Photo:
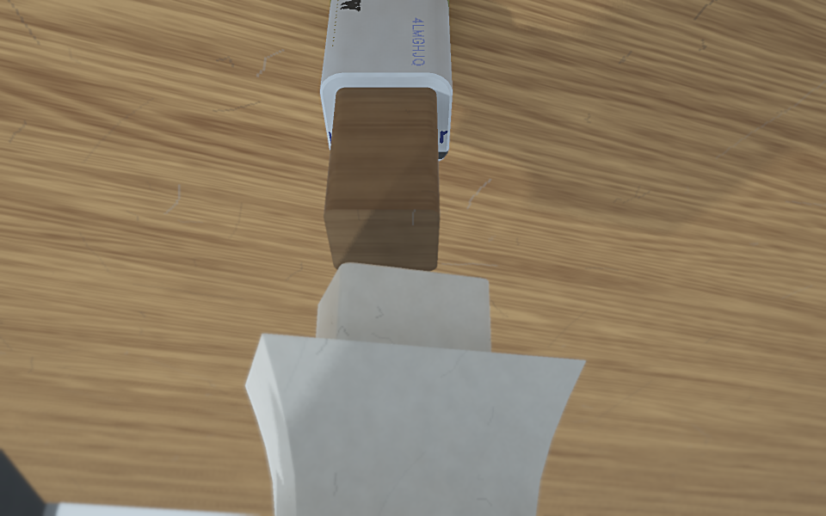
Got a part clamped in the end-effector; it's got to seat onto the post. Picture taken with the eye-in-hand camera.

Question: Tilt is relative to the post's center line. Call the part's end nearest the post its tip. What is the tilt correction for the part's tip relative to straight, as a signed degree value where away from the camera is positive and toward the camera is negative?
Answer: +11°
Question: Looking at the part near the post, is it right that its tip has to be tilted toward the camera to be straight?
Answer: No
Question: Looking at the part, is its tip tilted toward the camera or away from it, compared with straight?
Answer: toward
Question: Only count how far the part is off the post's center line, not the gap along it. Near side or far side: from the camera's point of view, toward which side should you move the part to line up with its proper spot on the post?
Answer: Far side
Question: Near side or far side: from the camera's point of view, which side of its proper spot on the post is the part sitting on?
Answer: Near side
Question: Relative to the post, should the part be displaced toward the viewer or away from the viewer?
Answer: Away from the viewer
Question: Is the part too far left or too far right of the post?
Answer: right
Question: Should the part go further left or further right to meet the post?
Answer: left
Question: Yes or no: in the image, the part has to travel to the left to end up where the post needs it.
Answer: Yes
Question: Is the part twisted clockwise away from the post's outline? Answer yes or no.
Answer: Yes
